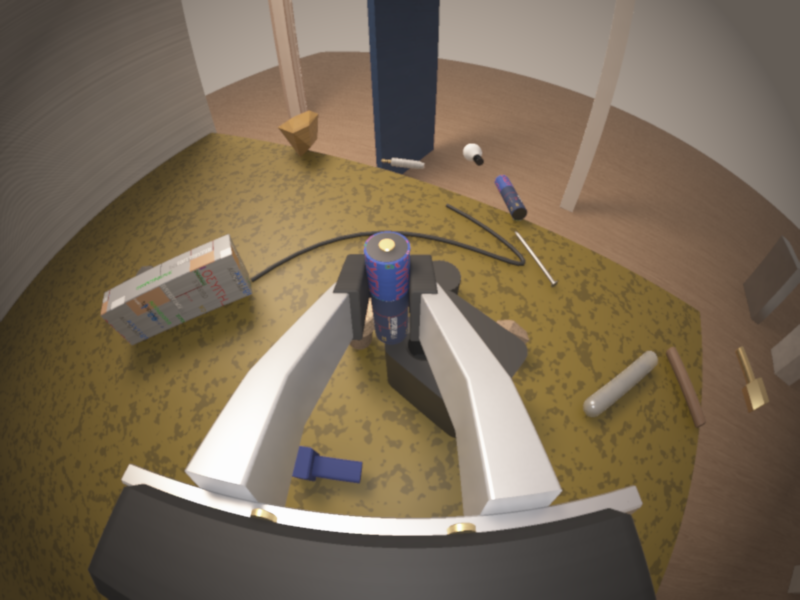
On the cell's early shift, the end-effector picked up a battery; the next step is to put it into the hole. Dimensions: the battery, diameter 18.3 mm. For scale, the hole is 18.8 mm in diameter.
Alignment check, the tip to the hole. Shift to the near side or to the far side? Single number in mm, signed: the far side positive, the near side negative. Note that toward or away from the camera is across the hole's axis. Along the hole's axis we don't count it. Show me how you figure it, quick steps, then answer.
Tip at x=391, y=330, hole at x=424, y=343
Gap along the axis ≈ 6.6 mm
Pushed straight in, it lands at x=391, y=336
Its miss has a component of 5.8 px to the far side
Scale that way ≈ 1.53 px/mm
Offset = 5.8 / 1.53 = 3.8 mm
Answer: -3.8
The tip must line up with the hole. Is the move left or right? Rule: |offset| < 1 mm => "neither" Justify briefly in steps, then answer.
Tip at x=391, y=330, hole at x=424, y=343
Gap along the axis ≈ 6.6 mm
Pushed straight in, it lands at x=391, y=336
Its miss has a component of 32.9 px left
Scale that way ≈ 1.76 px/mm
Offset = 32.9 / 1.76 = 18.7 mm
Answer: right
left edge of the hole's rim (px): x=407, y=342
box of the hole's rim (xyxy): [407, 329, 440, 358]
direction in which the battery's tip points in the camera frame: [0.03, 0.58, 0.82]
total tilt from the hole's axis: 1 degree
